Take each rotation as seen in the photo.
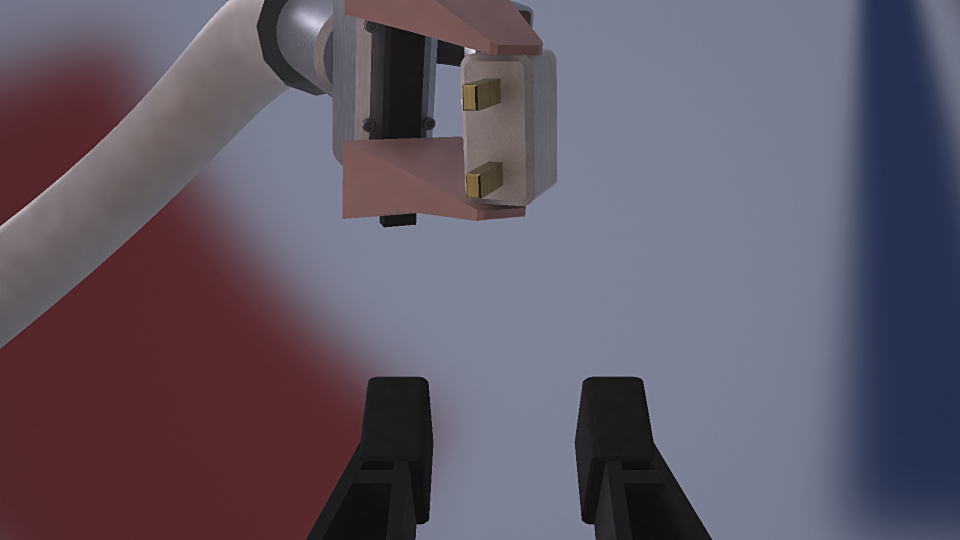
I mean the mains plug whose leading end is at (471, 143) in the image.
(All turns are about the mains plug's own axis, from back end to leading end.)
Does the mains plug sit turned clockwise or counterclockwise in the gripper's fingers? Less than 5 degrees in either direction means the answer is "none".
Counterclockwise
